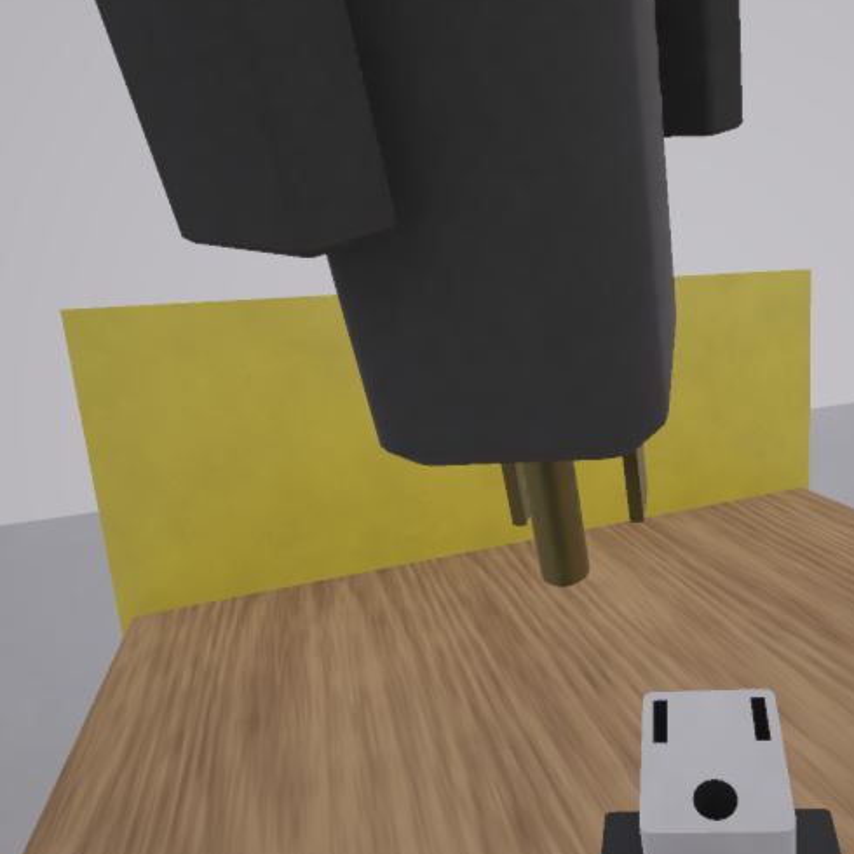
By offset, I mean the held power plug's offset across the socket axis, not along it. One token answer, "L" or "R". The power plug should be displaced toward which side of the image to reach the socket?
R
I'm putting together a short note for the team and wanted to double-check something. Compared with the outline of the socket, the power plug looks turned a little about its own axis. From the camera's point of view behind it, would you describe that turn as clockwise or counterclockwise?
Clockwise
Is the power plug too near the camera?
No
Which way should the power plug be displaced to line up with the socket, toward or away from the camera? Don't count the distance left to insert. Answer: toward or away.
toward
